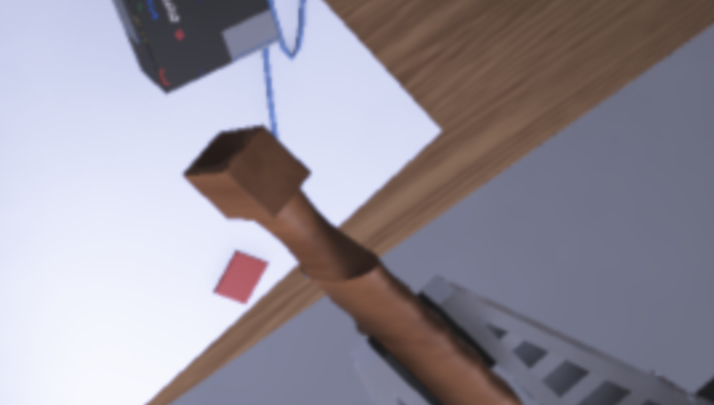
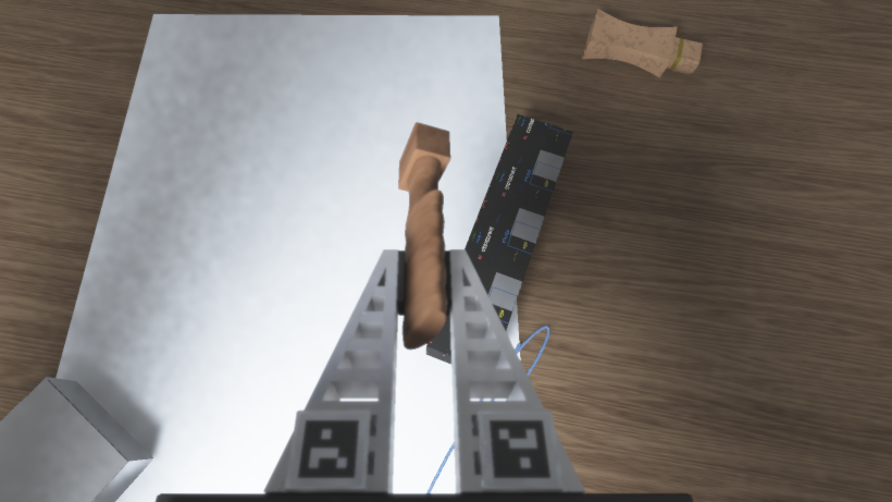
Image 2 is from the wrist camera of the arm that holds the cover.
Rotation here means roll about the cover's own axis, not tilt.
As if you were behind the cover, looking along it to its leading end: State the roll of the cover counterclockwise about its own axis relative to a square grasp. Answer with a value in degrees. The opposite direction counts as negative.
-19

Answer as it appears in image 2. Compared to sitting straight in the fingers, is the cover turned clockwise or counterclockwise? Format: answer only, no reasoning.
clockwise

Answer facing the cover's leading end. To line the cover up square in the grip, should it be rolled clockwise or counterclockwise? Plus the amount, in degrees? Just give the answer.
clockwise, 19°
